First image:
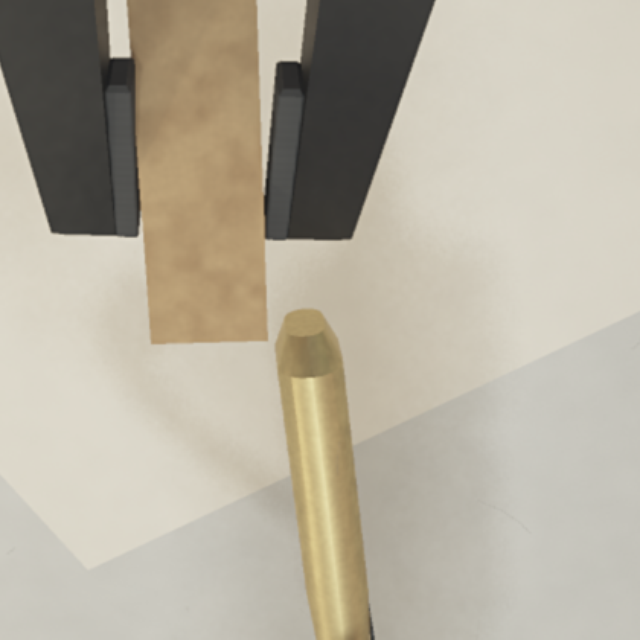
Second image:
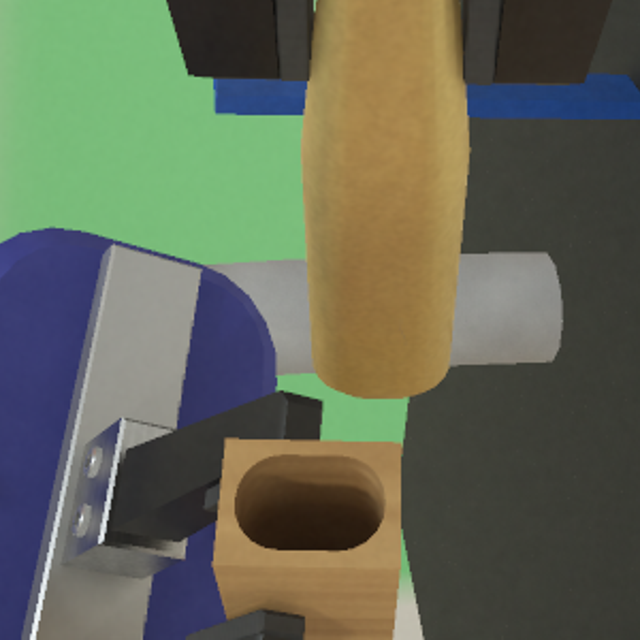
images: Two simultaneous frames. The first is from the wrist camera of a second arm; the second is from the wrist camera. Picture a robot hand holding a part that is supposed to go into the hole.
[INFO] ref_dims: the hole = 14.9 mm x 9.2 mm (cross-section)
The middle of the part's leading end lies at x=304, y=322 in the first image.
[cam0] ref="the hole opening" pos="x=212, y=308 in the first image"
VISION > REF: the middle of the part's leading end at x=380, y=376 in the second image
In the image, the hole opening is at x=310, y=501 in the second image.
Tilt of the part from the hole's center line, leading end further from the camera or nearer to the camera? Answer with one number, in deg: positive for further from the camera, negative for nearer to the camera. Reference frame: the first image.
0.6
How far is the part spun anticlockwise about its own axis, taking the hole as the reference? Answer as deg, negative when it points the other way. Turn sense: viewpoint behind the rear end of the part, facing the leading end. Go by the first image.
0.0
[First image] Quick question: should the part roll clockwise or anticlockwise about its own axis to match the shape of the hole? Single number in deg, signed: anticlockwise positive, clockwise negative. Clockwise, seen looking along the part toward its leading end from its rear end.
0.0
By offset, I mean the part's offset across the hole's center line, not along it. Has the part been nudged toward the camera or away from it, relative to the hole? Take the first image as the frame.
Away from it
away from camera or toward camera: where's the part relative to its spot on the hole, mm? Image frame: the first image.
away from camera, 7 mm
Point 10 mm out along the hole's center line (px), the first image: x=216, y=387
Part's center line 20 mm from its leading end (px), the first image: x=321, y=466
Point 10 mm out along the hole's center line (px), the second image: x=307, y=464
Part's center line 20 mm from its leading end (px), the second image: x=382, y=263
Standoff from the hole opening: 5 mm
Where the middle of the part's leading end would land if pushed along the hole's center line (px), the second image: x=379, y=397
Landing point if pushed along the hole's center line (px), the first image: x=303, y=283
